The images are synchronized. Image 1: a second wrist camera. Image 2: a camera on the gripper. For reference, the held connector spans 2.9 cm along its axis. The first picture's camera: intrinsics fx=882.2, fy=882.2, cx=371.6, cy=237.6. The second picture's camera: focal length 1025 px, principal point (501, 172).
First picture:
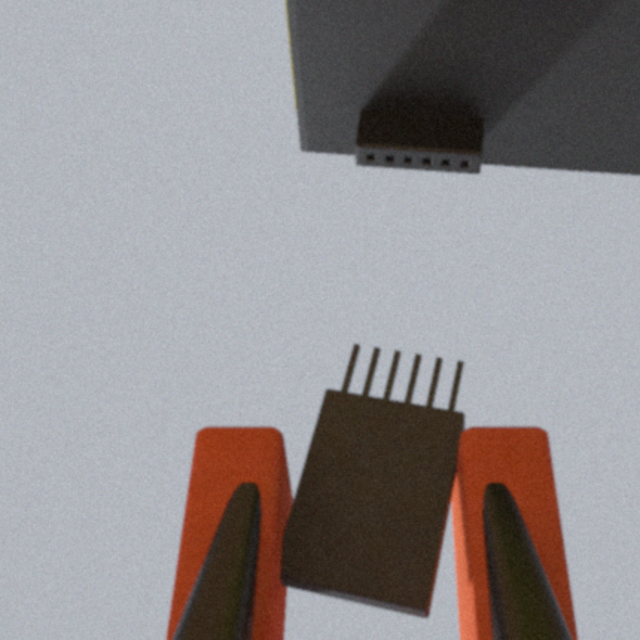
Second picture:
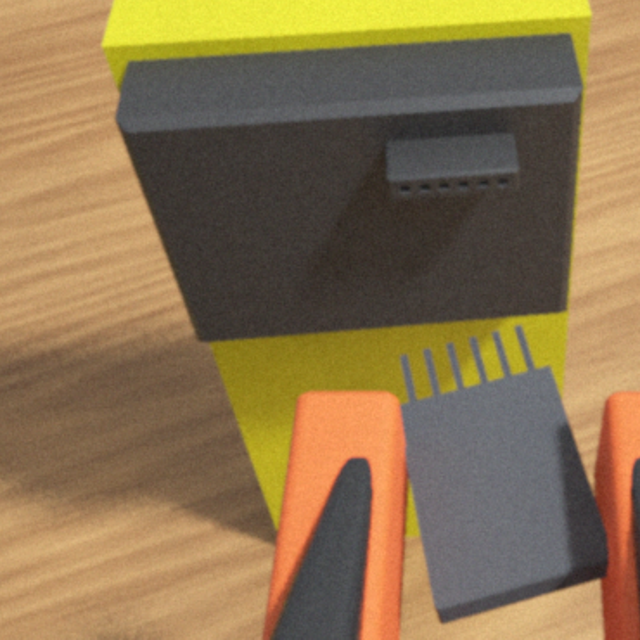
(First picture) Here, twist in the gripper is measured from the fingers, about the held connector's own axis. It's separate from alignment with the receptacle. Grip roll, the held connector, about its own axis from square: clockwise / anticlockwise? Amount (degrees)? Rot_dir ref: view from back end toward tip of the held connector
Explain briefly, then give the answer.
Across its tip, its midline runs from (354, 344) to (464, 362)
Square in the fingers, that would run from (353, 342) to (463, 365)
So it's rolled about 6° anticlockwise
Final answer: Anticlockwise, 6 degrees

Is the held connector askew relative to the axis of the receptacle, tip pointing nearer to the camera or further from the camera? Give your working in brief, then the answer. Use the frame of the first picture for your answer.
If it were straight, the held connector would be seen about 59° from end-on
It's seen about 63° from end-on
Its back end leans 63 - 59 = 4° further from the camera, so its tip points nearer to the camera
Final answer: Nearer

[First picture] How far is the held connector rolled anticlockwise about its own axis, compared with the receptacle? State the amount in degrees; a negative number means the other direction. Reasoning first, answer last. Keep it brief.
Across its tip, its midline runs from (354, 344) to (464, 362)
Matched to the receptacle, that would run from (353, 342) to (463, 365)
So it's rolled about 5° anticlockwise
Final answer: 5

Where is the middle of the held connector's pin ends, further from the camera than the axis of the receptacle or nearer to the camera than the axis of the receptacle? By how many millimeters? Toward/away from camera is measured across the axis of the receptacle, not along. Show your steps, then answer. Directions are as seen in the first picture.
The first picture: tip at (408, 353), receptacle at (417, 161)
The second picture: tip at (461, 342), receptacle at (453, 186)
Let g be the gap along the axis, d the offset away from the first picture's camera, and s the offset to the right in the first picture
s ≈ 1.0 mm
In the first picture it looks 23.0 mm out along the axis: 0.73 g + 0.69 d = 23.0
In the second picture it looks 16.9 mm out along the axis: 0.73 g - 0.68 d - 0.03 s = 16.9
Solving: g = 27.3 mm, d = 4.4 mm
Final answer: Further, 4.4 mm
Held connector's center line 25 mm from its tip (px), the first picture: (357, 563)
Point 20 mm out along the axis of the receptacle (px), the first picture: (406, 281)
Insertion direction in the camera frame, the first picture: [0.10, -0.78, 0.62]
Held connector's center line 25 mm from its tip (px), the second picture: (517, 555)
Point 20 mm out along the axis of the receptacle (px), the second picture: (465, 311)
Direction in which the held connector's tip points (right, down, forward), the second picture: [-0.23, -0.65, 0.72]
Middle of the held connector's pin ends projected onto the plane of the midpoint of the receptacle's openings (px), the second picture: (445, 162)
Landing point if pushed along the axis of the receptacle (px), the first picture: (422, 183)

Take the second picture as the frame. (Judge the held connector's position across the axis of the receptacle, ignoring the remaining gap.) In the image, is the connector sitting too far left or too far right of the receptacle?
Left

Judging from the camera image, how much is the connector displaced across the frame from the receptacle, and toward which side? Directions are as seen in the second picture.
0.8 mm toward the left
